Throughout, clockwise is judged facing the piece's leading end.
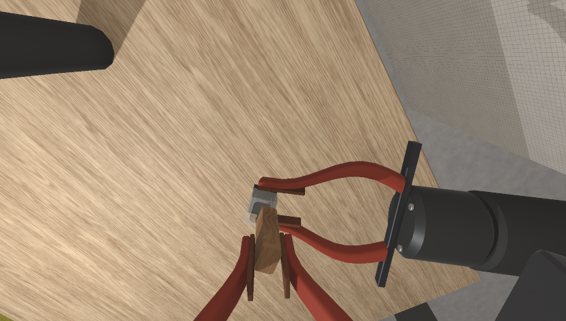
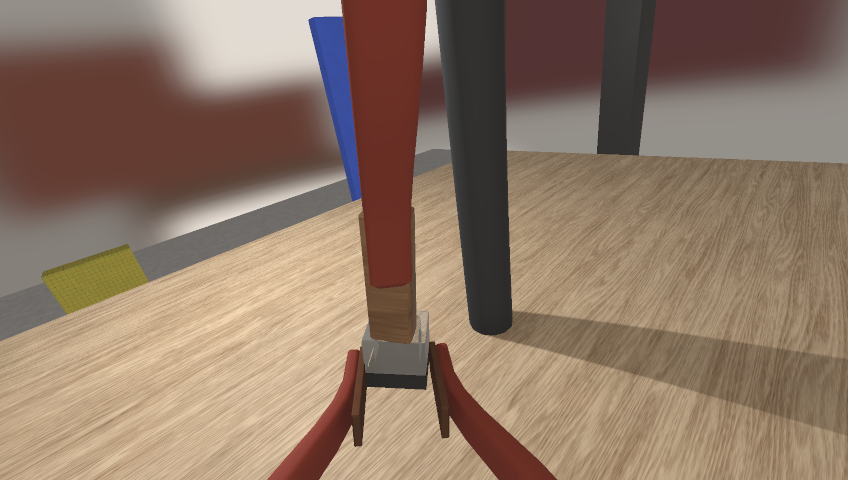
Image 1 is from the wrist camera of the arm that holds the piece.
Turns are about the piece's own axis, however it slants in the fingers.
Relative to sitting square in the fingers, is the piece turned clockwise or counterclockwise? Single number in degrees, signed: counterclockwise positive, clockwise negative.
22.6
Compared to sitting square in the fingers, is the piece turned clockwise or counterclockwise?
counterclockwise
